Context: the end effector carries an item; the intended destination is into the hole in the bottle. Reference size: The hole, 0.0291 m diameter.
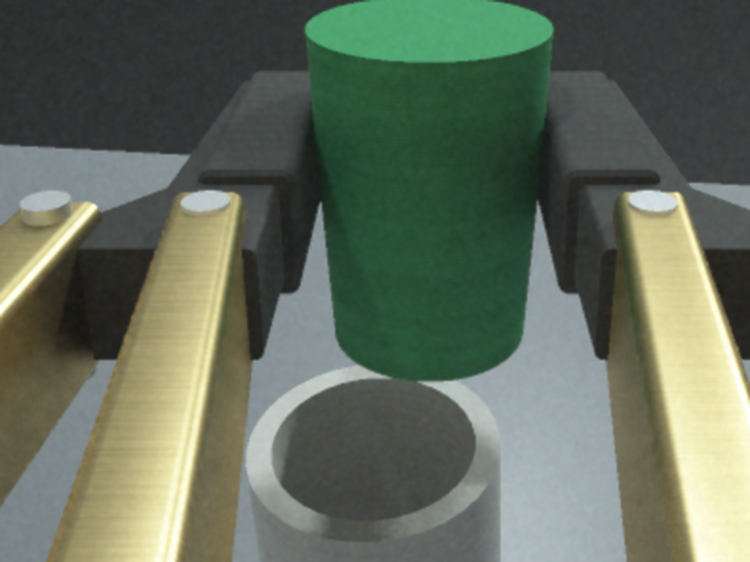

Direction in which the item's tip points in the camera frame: [0.00, 0.93, 0.38]
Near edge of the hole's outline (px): [374, 520]
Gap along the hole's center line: 17.4 mm
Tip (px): [429, 326]

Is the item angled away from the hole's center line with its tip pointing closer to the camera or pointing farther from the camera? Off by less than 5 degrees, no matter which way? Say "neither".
neither

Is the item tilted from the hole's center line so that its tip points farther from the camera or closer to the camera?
Closer
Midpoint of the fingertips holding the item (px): [429, 121]
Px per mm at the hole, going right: 7.0

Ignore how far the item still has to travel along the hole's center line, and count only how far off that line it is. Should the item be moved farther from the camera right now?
No

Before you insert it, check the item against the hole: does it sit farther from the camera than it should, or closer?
Farther

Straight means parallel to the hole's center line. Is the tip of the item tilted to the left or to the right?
The tip is tilted to the left.

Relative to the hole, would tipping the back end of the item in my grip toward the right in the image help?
No
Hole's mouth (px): [373, 442]
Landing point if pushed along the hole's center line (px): [432, 425]
